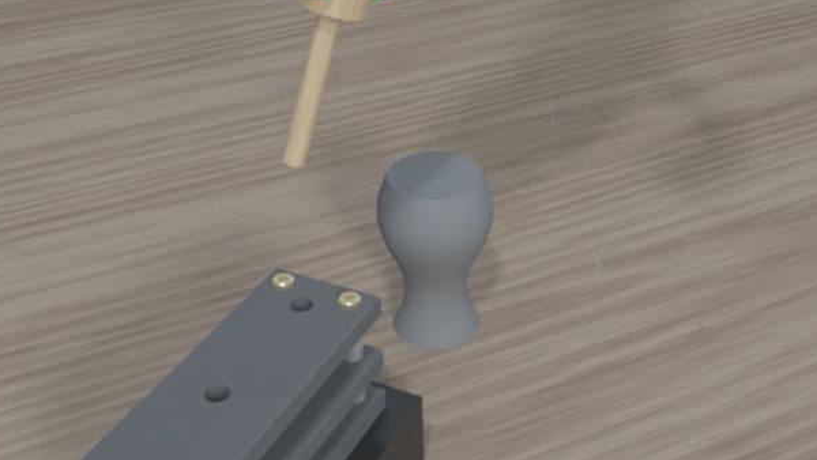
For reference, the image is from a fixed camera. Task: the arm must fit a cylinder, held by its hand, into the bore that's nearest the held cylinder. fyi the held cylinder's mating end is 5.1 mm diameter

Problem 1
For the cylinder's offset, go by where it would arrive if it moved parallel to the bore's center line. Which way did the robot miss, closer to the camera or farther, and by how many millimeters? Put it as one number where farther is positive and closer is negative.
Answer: -1.0 mm
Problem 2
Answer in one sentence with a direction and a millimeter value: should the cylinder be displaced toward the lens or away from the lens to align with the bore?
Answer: It should be displaced 1.0 mm away from the lens.
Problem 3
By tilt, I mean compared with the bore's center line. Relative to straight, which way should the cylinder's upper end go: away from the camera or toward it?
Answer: Its upper end should go toward the camera.
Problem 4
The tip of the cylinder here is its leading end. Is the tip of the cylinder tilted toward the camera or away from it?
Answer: toward
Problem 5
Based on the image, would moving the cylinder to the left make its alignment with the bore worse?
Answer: No
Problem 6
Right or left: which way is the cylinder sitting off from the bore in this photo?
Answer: right
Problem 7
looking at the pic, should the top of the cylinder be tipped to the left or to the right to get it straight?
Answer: left
